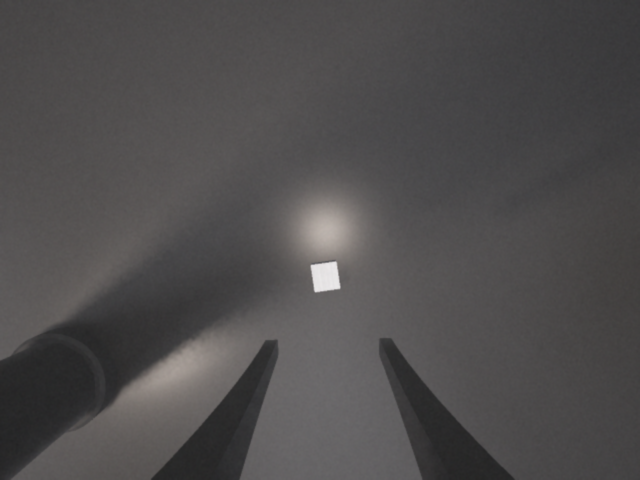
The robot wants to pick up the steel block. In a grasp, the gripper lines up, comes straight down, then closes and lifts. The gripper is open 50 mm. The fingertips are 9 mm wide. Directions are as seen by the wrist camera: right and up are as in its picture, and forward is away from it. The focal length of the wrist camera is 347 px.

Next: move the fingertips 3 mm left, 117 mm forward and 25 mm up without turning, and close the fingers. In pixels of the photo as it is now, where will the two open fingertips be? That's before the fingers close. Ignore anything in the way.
(291, 274) and (351, 273)

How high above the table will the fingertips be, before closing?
19 mm

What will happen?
The fingers miss it, and close on air.
